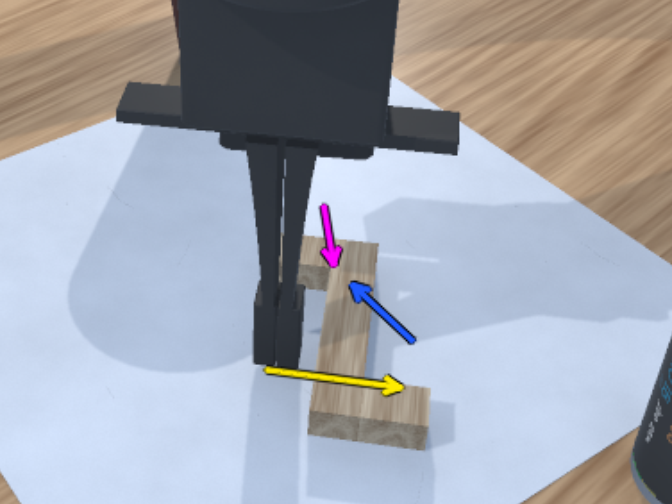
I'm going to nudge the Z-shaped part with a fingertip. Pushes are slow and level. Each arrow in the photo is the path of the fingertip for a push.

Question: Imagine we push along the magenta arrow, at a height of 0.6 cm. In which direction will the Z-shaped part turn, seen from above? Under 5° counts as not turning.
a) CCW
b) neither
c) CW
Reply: b
